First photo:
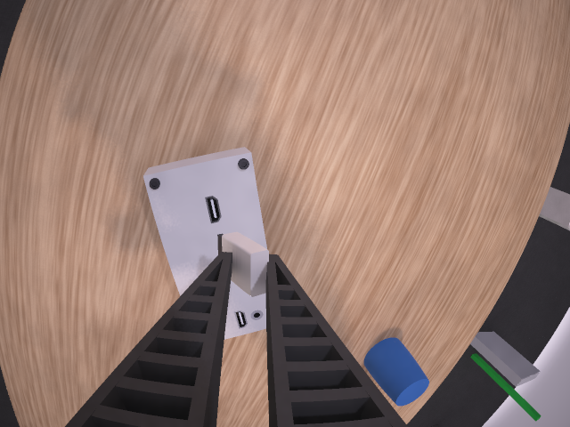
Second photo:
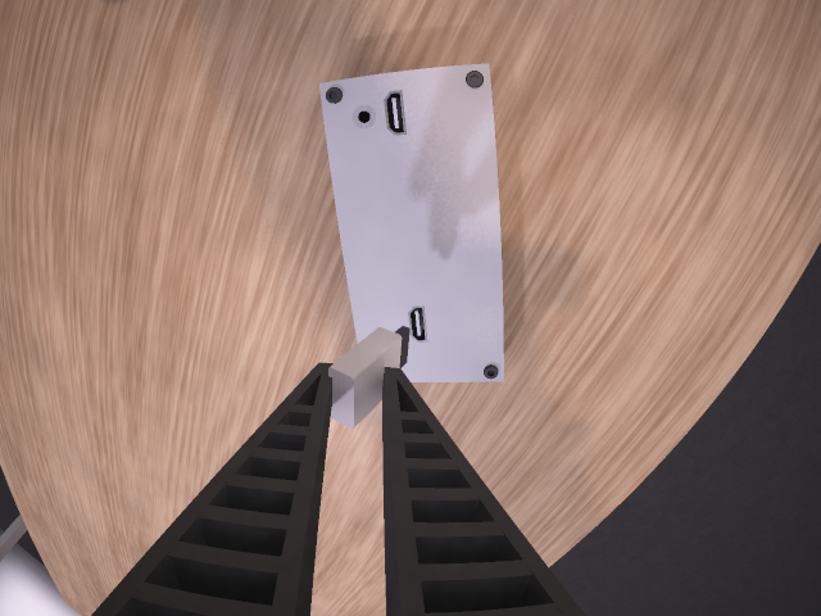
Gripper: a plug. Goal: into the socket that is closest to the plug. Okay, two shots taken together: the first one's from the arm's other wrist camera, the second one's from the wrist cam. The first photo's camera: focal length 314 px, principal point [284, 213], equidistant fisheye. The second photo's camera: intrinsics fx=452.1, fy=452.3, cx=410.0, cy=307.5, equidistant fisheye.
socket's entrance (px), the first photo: [213, 209]
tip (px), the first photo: [221, 247]
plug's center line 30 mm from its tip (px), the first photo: [253, 269]
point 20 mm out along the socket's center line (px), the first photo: [216, 222]
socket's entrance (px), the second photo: [417, 324]
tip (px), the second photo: [403, 343]
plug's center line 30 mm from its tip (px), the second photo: [350, 390]
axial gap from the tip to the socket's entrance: 32 mm
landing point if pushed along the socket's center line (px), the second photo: [416, 305]
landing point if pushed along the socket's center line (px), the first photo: [216, 223]

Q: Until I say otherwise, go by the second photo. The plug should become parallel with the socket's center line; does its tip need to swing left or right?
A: left

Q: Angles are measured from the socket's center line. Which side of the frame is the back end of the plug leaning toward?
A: Left

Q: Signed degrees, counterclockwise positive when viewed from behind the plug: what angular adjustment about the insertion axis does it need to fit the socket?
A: +12.0

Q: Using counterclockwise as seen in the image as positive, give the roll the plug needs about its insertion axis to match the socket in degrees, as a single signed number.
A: 12.0

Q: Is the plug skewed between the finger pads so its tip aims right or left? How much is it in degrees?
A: right, 32.6°

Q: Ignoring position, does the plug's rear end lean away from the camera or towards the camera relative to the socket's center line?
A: away

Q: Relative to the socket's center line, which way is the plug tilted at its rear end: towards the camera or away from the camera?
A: away

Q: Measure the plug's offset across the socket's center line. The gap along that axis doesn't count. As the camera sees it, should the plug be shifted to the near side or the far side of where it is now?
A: the far side

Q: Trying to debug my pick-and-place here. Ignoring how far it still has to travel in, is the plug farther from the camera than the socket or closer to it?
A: Closer
